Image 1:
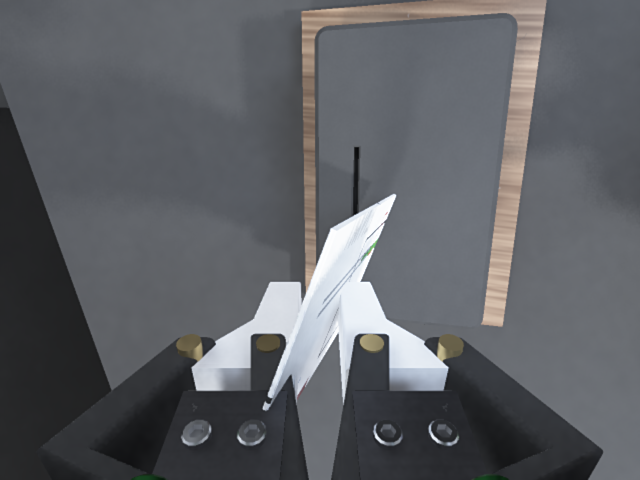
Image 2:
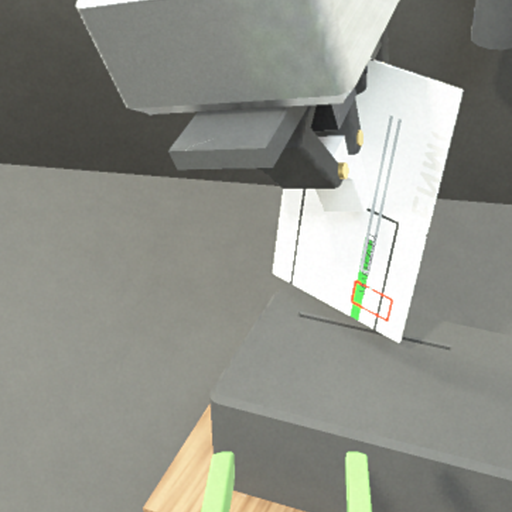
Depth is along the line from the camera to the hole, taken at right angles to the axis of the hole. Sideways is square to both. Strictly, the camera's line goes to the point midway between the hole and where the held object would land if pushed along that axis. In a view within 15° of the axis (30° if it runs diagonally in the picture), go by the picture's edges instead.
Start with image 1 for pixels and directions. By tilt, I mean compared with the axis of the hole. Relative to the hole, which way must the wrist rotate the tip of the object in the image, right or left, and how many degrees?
Left, 4.1 degrees
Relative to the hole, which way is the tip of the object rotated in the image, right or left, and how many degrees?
Right, 4.1 degrees
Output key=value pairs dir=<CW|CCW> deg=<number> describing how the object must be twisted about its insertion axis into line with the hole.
dir=CCW deg=19.5
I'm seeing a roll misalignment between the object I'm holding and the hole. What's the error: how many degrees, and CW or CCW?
19.5° CW
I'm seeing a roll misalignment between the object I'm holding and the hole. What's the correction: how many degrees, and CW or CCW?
19.5° CCW
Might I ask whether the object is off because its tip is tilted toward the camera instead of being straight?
No
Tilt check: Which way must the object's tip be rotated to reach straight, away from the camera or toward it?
The tip must be rotated 3.8° toward the camera.
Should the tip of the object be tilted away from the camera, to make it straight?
No
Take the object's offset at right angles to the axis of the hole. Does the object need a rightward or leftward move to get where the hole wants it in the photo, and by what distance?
Leftward, 11.8 mm
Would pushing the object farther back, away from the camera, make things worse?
Yes
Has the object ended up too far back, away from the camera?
Yes
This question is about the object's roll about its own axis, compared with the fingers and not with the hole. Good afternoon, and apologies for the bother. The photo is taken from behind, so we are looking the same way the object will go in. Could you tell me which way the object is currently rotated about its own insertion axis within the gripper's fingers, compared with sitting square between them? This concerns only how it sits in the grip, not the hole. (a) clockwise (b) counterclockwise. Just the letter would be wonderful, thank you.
a
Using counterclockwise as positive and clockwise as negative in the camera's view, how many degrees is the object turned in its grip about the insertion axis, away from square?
-20.7°
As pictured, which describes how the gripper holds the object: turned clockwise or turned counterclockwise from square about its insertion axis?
It's held turned clockwise from square.
